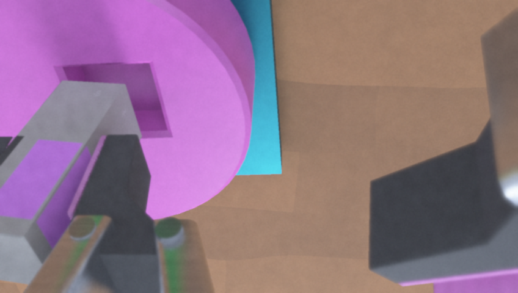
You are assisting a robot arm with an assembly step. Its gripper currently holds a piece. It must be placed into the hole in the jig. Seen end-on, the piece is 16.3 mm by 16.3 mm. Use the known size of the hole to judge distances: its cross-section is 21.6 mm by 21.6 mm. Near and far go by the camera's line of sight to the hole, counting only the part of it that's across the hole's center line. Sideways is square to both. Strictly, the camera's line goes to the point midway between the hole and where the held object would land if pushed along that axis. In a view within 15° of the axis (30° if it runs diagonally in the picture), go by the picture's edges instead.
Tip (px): (103, 108)
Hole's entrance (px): (116, 103)
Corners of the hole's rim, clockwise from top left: (60, 70), (148, 65), (166, 133), (88, 136)
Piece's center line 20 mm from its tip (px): (65, 165)
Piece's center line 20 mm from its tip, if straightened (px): (79, 166)
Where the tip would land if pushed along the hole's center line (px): (107, 99)

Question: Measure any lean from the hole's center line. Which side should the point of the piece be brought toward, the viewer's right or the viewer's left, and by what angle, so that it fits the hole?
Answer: The viewer's left, 8°

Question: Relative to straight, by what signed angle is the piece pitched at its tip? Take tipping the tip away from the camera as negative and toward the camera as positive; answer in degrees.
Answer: +5°
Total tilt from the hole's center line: 10°
